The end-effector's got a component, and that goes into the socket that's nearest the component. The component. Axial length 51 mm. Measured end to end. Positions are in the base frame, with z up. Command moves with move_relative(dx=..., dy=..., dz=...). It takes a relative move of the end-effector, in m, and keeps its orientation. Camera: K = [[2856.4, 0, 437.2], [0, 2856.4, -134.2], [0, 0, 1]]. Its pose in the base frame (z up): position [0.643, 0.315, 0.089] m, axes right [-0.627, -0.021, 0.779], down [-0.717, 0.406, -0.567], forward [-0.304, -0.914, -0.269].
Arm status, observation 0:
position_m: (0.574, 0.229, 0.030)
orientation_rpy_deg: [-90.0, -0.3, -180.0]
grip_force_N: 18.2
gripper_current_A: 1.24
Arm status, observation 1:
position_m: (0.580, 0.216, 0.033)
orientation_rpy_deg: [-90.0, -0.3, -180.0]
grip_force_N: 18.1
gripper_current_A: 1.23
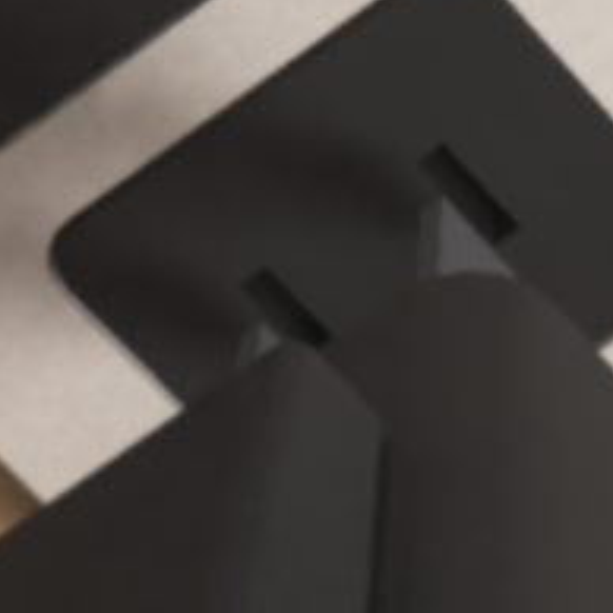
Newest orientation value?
[-90.0, -0.3, -180.0]
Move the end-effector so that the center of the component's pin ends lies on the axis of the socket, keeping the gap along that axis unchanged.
move_relative(dx=0.001, dy=0.000, dz=0.000)
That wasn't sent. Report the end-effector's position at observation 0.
(0.574, 0.229, 0.030)
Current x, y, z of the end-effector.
(0.580, 0.216, 0.033)
